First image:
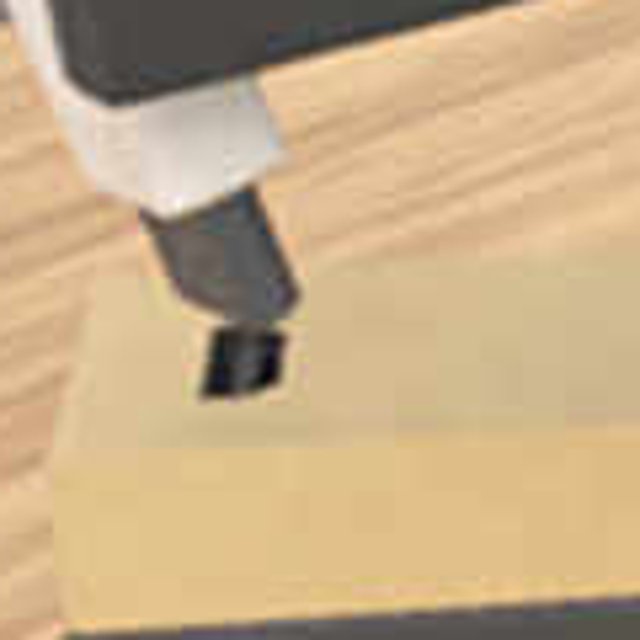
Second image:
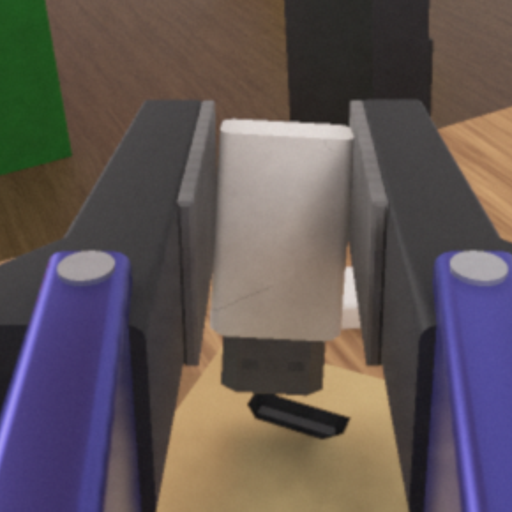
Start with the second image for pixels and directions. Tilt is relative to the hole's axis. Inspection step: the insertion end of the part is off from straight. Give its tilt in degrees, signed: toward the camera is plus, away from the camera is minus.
16°

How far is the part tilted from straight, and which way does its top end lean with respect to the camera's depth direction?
16 degrees, top end away from the camera

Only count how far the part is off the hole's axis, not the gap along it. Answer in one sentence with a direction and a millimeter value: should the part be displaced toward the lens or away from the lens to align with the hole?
It should be displaced 1 mm toward the lens.

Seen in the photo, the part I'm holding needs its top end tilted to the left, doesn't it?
Yes

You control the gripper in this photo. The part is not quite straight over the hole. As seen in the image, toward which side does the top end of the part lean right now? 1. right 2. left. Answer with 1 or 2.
1

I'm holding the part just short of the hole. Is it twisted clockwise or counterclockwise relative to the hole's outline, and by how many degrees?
Counterclockwise, 24 degrees.

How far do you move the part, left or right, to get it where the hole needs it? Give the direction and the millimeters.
3 mm right
